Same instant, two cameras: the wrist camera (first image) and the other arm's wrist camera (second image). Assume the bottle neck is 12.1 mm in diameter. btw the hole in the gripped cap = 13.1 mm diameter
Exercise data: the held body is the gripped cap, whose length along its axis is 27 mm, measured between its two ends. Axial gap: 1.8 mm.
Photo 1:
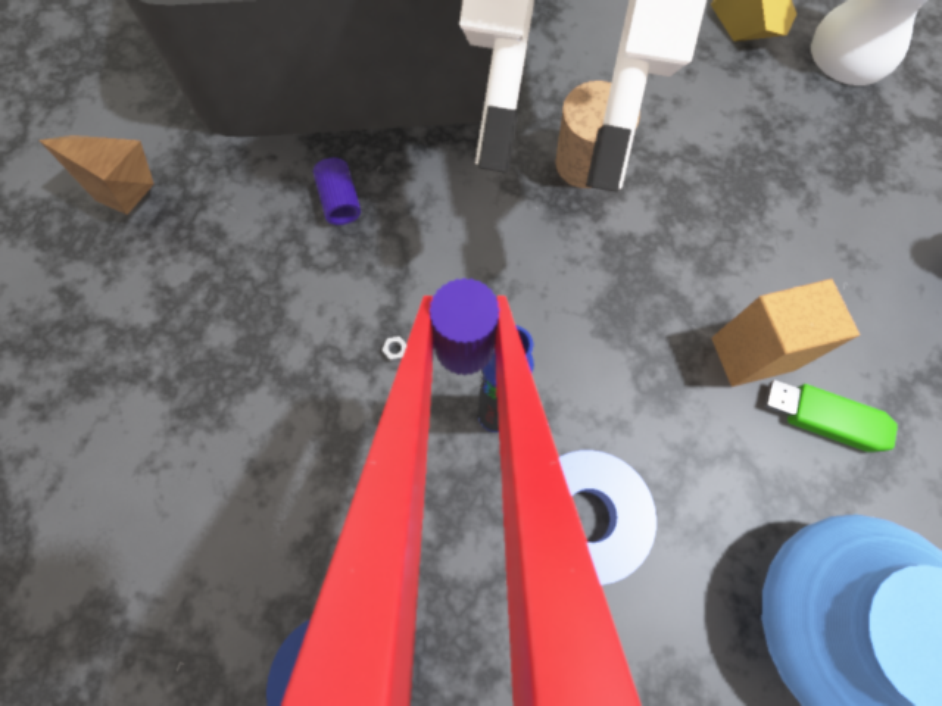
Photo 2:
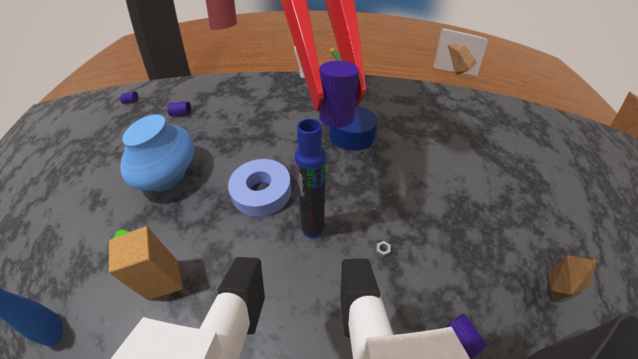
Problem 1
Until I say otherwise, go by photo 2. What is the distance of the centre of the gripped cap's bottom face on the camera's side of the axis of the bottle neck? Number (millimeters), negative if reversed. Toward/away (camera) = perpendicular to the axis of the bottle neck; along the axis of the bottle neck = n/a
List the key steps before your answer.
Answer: Photo 2: leading end at (336, 117), bottle neck at (309, 125)
Photo 1: leading end at (464, 346), bottle neck at (512, 343)
Let g be the gap along the axis, d the offset away from photo 2's camera, and s the offset to the right in photo 2
s ≈ 13.4 mm
In photo 2 it looks 3.6 mm out along the axis: 0.8 g + 0.59 d - 0.04 s = 3.6
In photo 1 it looks -4.0 mm out along the axis: 0.34 g - 0.94 d - 0.02 s = -4.0
Solving: g = 1.8 mm, d = 4.6 mm
Final answer: -4.6
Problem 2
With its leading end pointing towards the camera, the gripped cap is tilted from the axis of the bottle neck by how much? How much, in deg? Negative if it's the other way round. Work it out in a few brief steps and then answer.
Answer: Leading end at (336, 117)
20 mm back along its center line: (338, 81)
If it were straight, that would be at (338, 81)
The difference has a component of 0.4 px nearer to the camera
At about 1.0 px/mm, that's 0.4 / 1.0 = 0.4 mm
Its rear end leans asin(0.4 / 20) = 1° that way, so its leading end points further from the camera
Final answer: -1
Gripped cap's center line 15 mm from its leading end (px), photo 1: (464, 327)
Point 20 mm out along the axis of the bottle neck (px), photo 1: (518, 318)
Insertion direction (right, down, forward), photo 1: [-0.01, 0.33, 0.94]
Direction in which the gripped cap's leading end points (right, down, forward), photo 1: [-0.02, 0.35, 0.94]
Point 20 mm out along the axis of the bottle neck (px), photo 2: (308, 89)
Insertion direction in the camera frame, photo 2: [0.00, 0.67, 0.74]
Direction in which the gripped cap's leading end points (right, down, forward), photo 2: [0.00, 0.66, 0.75]
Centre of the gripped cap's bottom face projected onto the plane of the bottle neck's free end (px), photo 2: (336, 120)
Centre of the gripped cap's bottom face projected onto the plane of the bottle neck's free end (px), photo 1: (464, 348)
